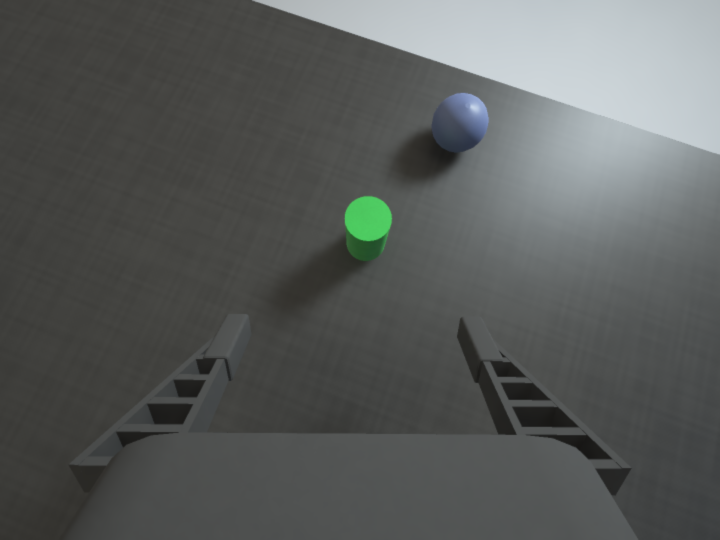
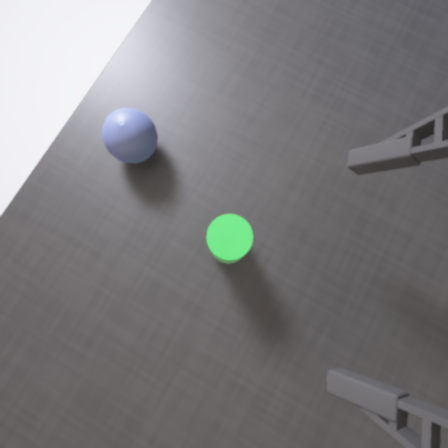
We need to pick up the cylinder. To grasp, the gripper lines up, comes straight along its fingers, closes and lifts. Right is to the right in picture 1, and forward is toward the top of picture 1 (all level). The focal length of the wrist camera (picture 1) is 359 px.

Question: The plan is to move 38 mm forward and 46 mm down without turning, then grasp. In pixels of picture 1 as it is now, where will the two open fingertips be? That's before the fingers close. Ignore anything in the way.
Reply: (276, 265) and (433, 267)

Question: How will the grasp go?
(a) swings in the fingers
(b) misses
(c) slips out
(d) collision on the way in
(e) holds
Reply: b

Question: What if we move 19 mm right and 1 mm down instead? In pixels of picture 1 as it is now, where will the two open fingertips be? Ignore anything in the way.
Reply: (293, 325) and (498, 327)

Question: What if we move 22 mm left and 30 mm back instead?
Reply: (196, 394) and (413, 396)

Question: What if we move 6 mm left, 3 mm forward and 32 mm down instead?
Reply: (256, 323) and (430, 324)

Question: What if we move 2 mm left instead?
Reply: (247, 324) and (454, 327)

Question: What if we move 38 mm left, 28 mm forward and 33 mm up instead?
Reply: (130, 245) and (380, 249)
